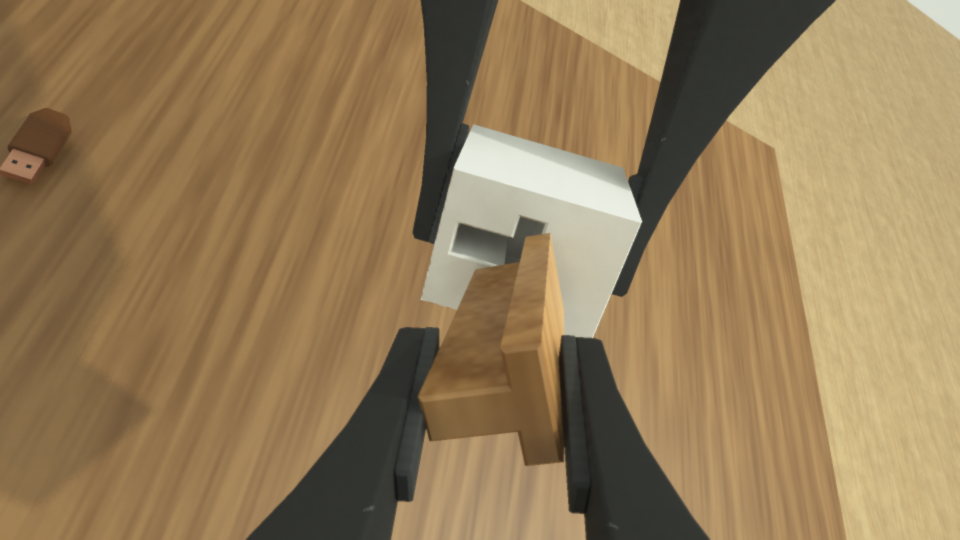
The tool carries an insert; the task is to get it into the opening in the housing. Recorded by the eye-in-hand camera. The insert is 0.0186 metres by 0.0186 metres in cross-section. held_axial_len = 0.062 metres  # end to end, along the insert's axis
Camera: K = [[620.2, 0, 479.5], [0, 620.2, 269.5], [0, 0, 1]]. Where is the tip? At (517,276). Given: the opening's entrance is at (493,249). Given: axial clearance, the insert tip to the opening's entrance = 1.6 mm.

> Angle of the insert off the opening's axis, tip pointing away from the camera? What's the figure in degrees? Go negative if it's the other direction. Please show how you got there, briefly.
If it were straight, the insert would be seen about 28° from end-on
It's seen about 19° from end-on
Its tail end leans 28 - 19 = 9° towards the camera, so its tip points away from the camera
=> 9
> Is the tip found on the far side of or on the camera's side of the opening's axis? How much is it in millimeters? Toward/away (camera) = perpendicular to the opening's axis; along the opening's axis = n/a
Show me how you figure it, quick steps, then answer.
Tip at (517,276), opening at (493,249)
Gap along the axis ≈ 1.6 mm
Pushed straight in, it lands at (517,273)
Its miss has a component of 20.7 px away from the camera
Scale that way ≈ 3.83 px/mm
Offset = 20.7 / 3.83 = 5.4 mm
=> 5.4 mm to the far side
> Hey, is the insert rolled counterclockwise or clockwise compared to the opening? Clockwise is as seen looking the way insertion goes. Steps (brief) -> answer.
Across its tip, its midline runs from (481,282) to (554,271)
Matched to the opening, that would run from (482,265) to (553,288)
So it's rolled about 28° counterclockwise
=> Counterclockwise
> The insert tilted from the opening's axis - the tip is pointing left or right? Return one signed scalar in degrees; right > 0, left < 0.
3
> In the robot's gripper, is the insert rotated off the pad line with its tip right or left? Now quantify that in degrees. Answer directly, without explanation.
4° right
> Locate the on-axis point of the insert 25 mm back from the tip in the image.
(508,316)
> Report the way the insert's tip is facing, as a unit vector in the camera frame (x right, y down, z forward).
[0.13, -0.30, 0.95]
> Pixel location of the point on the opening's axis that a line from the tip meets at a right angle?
(493,252)
